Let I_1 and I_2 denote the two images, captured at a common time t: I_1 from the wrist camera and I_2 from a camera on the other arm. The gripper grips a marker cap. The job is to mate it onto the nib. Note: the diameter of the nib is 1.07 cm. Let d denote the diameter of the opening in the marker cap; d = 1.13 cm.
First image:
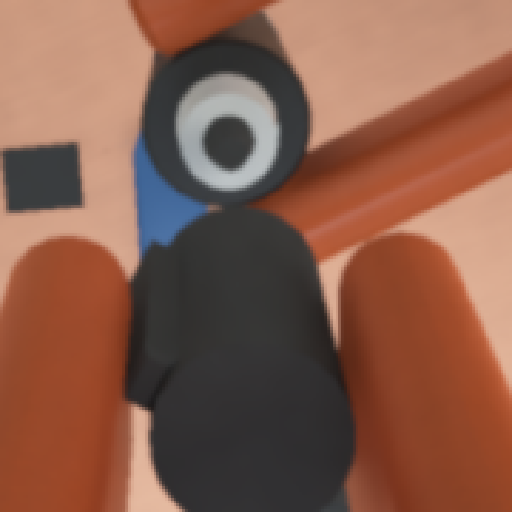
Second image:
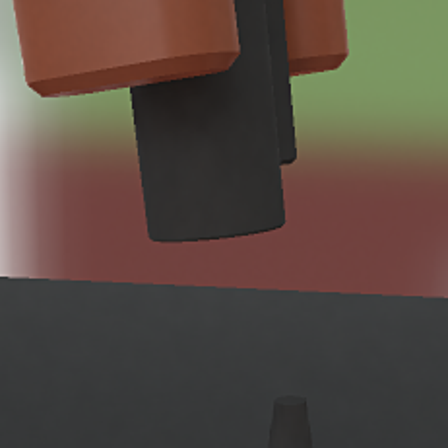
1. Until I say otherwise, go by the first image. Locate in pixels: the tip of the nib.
[230, 154]
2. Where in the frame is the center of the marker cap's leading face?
[238, 283]
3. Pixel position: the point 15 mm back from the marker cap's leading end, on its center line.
[244, 355]
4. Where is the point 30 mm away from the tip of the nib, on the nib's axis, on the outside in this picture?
[239, 227]
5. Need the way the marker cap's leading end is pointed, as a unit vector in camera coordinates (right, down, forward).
[-0.01, -0.18, 0.98]
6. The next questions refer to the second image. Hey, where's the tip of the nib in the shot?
[290, 400]
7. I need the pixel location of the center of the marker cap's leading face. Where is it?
[217, 232]
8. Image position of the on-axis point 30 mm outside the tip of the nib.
[289, 93]
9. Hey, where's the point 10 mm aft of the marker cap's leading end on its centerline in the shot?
[206, 130]
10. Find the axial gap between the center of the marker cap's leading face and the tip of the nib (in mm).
16.6
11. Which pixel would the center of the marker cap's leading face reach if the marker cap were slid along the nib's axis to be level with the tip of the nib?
[220, 391]
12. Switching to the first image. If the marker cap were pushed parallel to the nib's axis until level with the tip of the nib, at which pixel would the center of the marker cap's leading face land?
[233, 237]
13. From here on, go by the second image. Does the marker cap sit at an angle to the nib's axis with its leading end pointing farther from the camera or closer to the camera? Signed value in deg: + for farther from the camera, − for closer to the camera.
-2
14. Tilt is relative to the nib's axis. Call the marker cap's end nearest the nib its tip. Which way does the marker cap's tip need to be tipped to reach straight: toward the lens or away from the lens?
Away from the lens, by 2°.
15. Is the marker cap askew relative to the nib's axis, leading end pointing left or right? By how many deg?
5° right
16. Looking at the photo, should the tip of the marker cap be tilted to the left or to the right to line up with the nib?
To the left.
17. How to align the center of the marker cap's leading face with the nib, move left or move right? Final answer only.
right
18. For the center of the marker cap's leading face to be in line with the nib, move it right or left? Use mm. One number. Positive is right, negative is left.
+7.2
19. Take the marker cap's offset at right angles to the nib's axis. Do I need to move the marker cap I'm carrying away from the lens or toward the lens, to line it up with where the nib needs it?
I need to move it toward the lens.
